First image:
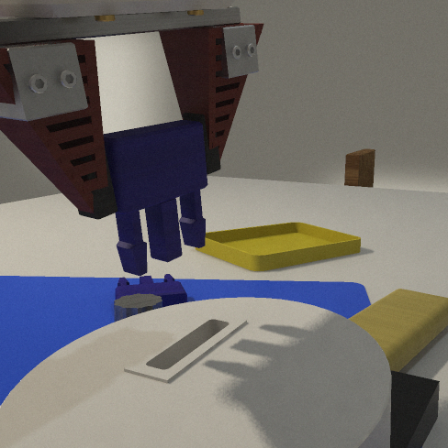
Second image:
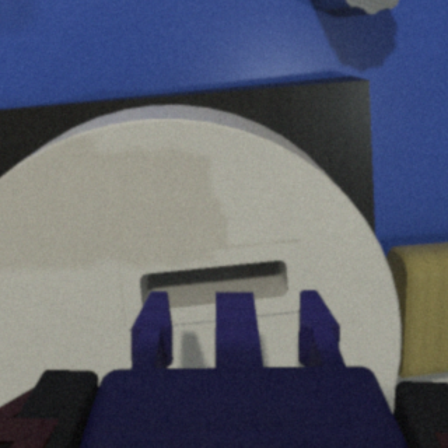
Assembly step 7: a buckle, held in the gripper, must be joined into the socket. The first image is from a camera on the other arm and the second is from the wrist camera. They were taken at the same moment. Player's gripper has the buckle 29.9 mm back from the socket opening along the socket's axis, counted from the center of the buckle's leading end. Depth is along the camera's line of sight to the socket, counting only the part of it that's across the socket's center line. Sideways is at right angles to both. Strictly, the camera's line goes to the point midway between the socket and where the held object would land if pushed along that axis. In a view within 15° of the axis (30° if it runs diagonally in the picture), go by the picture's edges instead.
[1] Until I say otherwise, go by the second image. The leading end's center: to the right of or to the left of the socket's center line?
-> Right
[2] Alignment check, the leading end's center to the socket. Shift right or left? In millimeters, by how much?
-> 3.5 mm left
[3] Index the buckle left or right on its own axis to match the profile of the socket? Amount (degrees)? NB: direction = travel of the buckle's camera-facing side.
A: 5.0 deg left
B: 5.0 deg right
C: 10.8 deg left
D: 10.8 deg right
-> A
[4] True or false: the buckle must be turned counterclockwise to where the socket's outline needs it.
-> True
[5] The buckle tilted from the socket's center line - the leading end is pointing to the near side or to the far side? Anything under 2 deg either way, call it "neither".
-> neither
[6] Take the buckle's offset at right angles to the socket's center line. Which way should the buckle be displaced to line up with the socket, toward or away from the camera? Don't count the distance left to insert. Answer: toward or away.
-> away
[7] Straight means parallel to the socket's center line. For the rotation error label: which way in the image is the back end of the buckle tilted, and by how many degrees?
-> Left, 1.9°
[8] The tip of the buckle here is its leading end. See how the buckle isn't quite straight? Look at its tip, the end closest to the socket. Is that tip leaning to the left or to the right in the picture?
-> Right
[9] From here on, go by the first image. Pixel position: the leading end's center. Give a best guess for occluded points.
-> x=166, y=257
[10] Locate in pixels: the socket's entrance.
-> x=190, y=342
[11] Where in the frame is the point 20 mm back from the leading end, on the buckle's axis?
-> x=160, y=204
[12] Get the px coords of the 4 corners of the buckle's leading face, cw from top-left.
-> x=122, y=271, x=190, y=241, x=206, y=245, x=139, y=276
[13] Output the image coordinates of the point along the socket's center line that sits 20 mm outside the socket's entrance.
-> x=185, y=291
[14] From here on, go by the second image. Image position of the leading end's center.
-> x=234, y=310
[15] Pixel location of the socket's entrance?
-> x=214, y=285
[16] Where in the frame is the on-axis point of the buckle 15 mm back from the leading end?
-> x=237, y=364
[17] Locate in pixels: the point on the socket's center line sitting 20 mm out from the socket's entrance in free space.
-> x=217, y=332
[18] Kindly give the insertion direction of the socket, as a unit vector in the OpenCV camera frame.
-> [-0.07, -0.12, 0.99]
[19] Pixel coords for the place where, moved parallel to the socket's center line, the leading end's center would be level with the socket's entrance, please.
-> x=225, y=244
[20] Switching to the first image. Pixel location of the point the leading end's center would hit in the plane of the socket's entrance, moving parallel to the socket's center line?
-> x=175, y=332
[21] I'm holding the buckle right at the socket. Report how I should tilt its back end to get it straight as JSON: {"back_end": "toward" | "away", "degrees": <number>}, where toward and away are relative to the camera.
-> {"back_end": "away", "degrees": 2.2}
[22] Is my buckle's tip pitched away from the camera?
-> Yes.
